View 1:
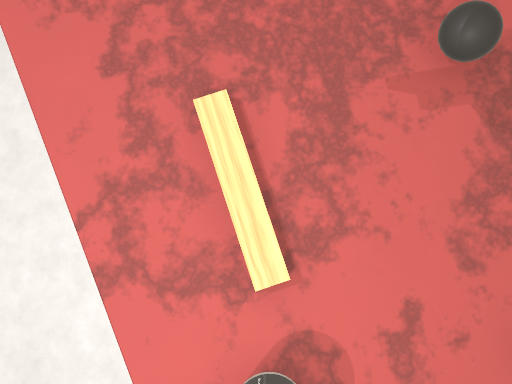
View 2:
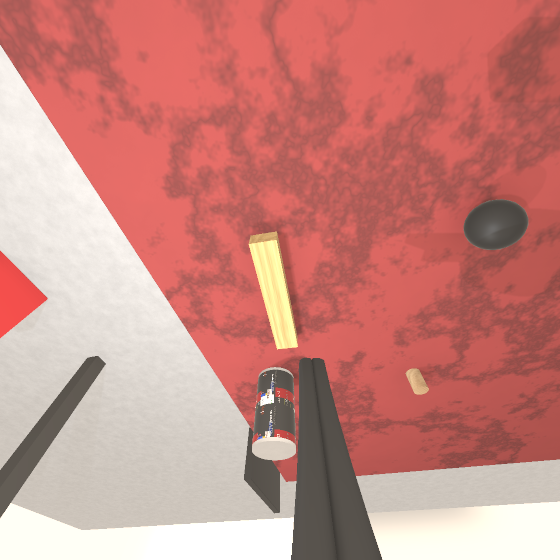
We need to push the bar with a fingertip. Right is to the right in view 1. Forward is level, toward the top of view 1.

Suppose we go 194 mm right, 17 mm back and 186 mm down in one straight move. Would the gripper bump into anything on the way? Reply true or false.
false
